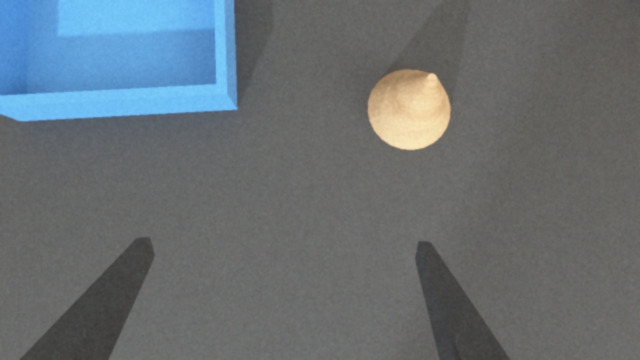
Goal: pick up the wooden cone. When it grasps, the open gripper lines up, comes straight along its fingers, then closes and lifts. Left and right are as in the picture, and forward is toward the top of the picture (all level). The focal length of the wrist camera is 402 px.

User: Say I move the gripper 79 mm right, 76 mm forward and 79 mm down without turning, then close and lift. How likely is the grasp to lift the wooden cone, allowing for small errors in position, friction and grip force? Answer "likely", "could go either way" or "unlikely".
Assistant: likely

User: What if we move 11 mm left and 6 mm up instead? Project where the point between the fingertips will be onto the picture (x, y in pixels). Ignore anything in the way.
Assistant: (244, 248)

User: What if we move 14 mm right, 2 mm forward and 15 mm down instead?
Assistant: (328, 240)

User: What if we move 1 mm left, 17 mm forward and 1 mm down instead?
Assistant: (283, 194)

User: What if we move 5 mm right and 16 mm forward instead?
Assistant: (301, 197)

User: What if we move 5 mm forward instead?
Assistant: (285, 230)

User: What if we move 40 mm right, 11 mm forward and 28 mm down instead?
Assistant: (394, 215)

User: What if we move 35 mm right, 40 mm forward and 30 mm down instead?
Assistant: (378, 143)

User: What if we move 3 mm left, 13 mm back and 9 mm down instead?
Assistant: (278, 288)
